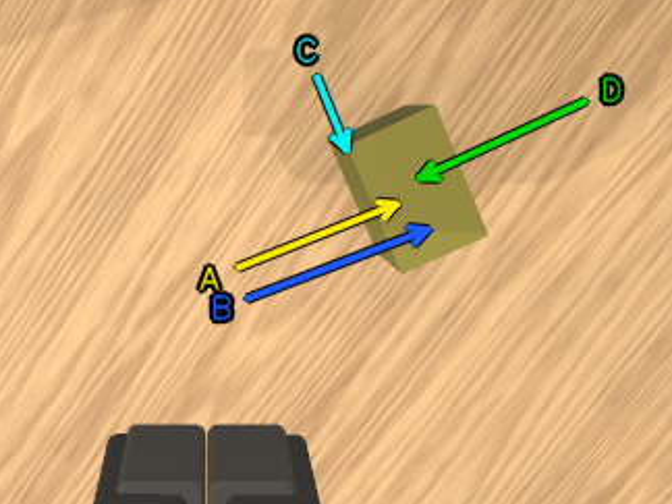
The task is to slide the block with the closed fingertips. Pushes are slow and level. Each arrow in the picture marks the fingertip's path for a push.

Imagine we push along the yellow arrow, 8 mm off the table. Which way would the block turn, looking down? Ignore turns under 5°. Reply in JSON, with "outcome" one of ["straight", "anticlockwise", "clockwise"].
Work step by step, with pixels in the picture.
The push goes from [238, 267] to [396, 204].
In the picture, it goes mostly right.
The center of mass is at [403, 185]. Projected to the push's height, it's at [396, 183].
The push's line passes below the center of mass.
Pushing right, below the center of mass, turns it counterclockwise.
Answer: {"outcome": "anticlockwise"}
